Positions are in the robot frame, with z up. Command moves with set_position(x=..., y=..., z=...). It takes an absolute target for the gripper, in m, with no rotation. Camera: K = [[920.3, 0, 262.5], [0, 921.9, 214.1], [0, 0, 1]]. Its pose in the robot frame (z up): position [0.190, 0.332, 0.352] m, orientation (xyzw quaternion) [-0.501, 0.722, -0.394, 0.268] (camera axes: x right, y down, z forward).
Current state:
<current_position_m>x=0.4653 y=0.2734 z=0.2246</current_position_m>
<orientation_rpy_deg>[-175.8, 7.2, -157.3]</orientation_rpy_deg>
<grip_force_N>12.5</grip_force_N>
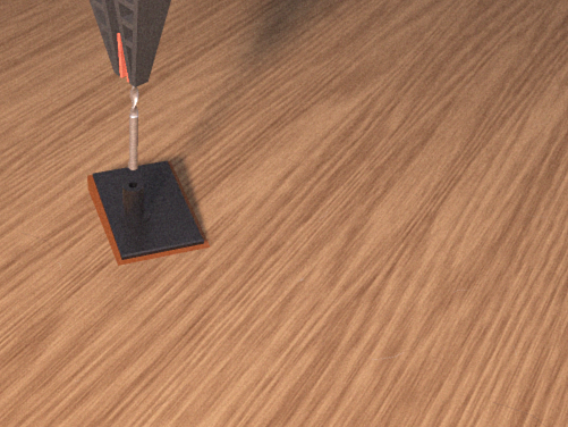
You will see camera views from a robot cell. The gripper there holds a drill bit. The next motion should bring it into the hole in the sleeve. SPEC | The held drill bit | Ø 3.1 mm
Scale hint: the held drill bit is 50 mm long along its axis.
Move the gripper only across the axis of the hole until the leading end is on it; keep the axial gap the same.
set_position(x=0.4665, y=0.2735, z=0.2248)
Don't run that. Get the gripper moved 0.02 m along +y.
set_position(x=0.4653, y=0.2934, z=0.2246)
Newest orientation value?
[-175.8, 7.2, -157.3]
